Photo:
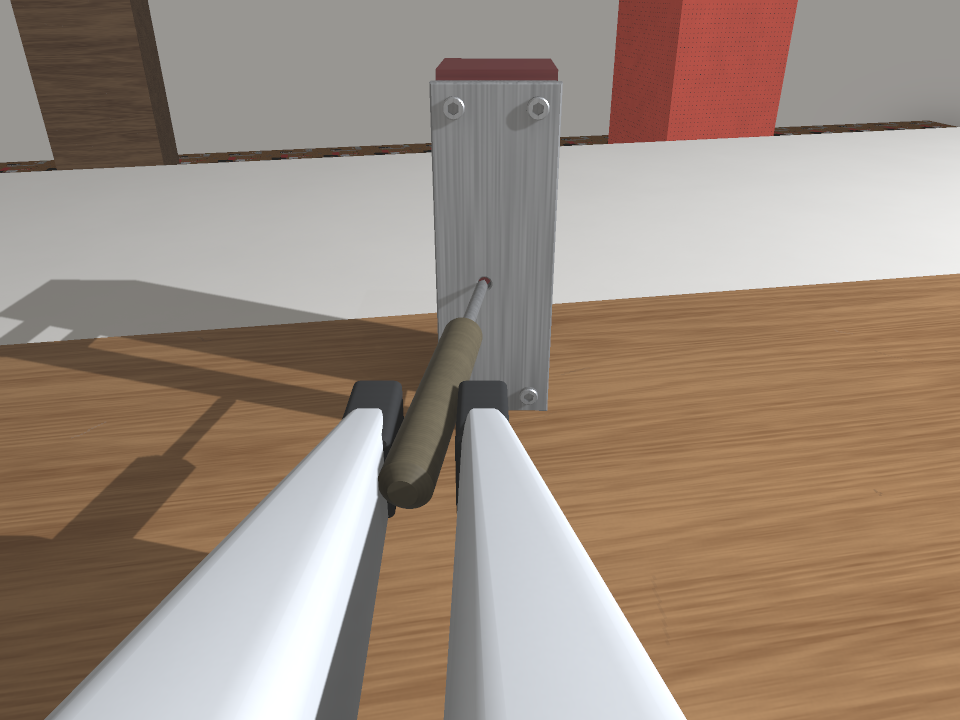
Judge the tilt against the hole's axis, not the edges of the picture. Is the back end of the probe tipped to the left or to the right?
left
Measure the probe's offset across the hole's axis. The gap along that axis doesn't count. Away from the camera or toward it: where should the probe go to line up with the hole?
Away from it
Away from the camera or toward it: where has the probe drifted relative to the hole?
Toward it
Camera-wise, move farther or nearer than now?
Farther
